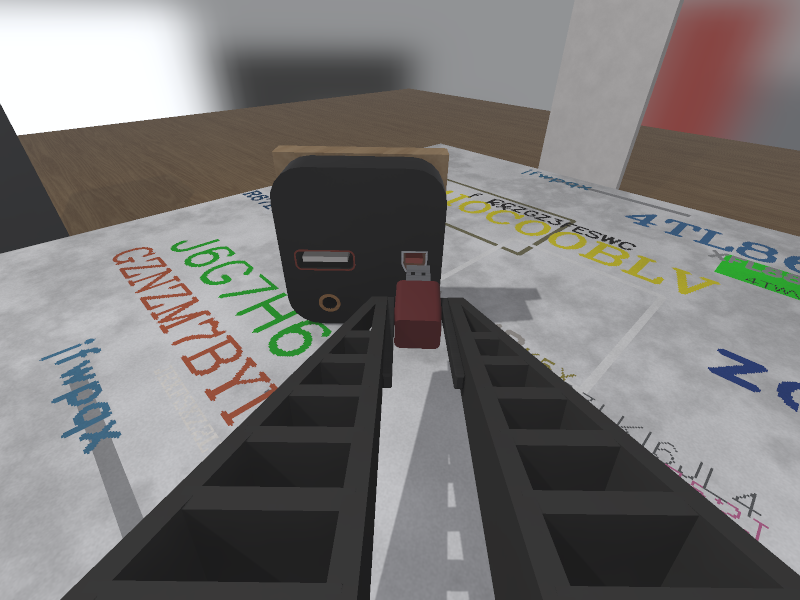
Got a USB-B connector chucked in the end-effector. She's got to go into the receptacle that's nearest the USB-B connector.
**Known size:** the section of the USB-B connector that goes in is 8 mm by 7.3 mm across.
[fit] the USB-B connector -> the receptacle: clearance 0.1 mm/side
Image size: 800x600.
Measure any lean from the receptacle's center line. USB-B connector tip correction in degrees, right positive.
-1.9
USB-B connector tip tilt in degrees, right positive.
1.9
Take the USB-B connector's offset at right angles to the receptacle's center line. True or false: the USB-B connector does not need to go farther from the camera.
False
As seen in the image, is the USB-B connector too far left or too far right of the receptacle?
Too far right
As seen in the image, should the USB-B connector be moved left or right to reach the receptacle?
Left
